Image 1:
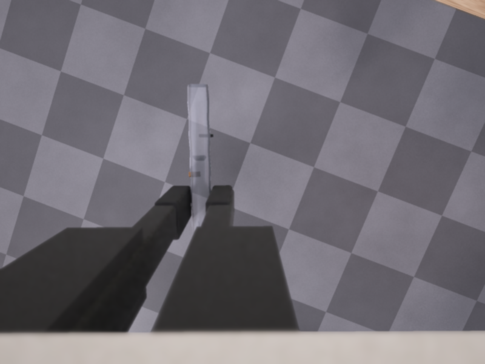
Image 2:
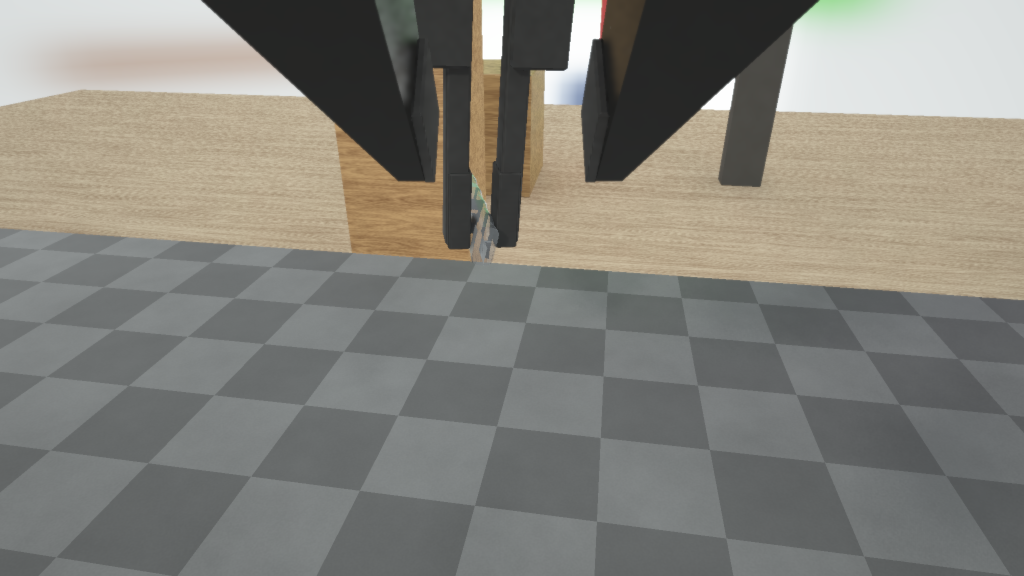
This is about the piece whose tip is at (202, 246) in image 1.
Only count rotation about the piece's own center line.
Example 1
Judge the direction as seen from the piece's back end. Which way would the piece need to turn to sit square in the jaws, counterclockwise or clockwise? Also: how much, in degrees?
clockwise, 10°
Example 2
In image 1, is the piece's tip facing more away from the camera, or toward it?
away
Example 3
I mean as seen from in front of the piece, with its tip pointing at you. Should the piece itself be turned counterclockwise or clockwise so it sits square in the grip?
counterclockwise
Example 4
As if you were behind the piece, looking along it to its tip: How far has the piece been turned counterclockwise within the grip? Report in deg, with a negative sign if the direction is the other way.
10
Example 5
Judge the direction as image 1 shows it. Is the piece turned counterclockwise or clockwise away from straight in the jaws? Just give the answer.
counterclockwise
